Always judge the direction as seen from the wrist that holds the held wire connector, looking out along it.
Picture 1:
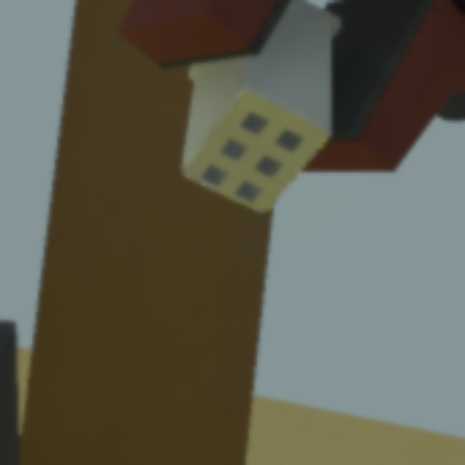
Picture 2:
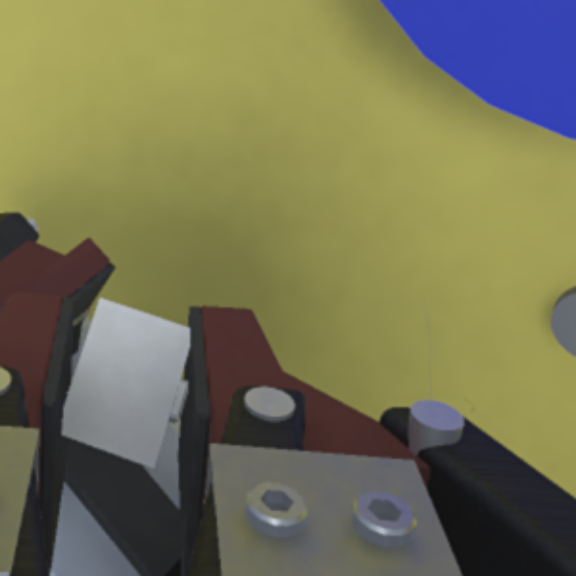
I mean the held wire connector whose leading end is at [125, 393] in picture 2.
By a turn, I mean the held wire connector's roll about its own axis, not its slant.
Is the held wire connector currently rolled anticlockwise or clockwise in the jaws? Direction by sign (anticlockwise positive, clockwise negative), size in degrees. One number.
-15
